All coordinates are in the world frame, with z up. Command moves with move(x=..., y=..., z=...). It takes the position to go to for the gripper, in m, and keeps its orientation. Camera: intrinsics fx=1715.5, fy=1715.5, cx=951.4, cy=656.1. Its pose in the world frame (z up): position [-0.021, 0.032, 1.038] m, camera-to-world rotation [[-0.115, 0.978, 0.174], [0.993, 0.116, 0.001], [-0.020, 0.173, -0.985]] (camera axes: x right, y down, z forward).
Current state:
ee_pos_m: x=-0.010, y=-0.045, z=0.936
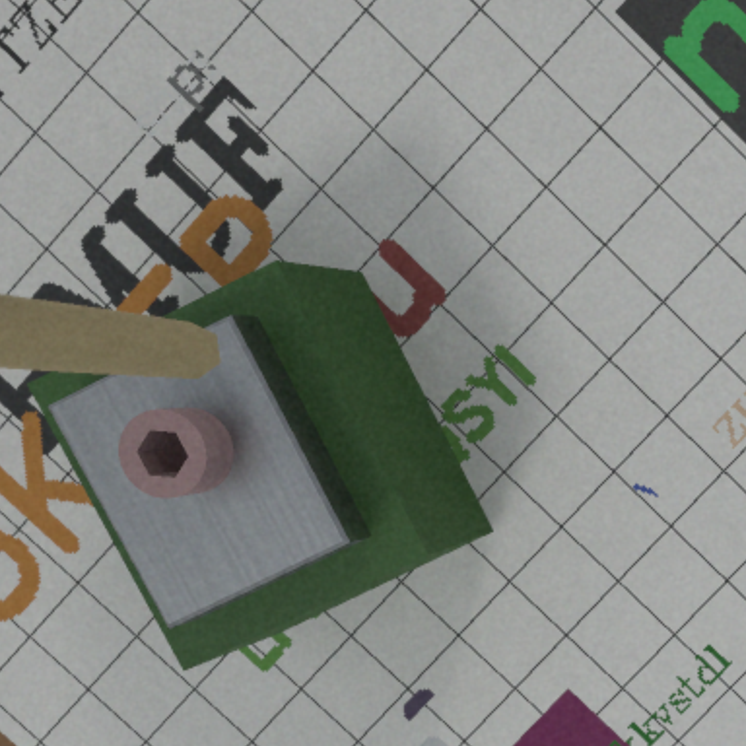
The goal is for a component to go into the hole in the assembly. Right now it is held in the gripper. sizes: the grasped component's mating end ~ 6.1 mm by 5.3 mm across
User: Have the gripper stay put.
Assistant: move(x=-0.010, y=-0.045, z=0.936)
